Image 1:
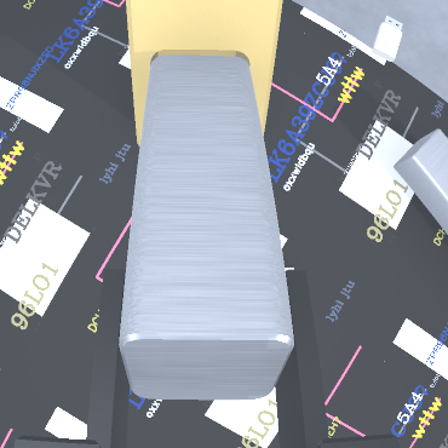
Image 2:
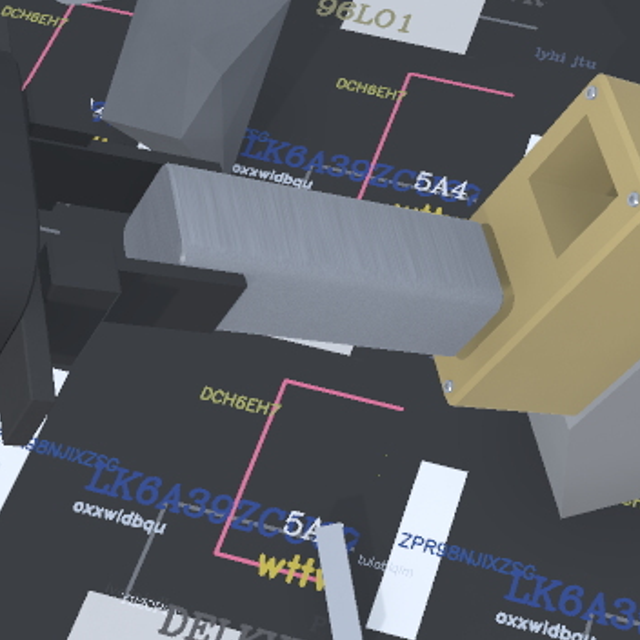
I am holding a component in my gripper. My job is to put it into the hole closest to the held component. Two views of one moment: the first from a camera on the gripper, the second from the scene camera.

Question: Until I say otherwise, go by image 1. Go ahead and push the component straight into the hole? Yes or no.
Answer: Yes. It's lined up and straight, so guide it straight in.
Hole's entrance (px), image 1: (199, 91)
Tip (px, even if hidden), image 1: (199, 95)
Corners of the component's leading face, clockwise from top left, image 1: (152, 56), (248, 58), (240, 131), (155, 130)
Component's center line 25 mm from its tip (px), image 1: (200, 137)
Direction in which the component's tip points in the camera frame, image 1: [0.01, -0.83, 0.55]
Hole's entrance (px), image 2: (473, 291)
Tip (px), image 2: (465, 289)
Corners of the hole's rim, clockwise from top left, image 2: (488, 215), (518, 305), (458, 366), (432, 278)
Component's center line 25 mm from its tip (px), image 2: (398, 279)
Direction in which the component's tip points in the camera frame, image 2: [0.79, 0.11, 0.60]
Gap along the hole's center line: 3.3 mm
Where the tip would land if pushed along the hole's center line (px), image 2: (473, 290)
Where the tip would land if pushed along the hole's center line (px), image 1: (199, 90)
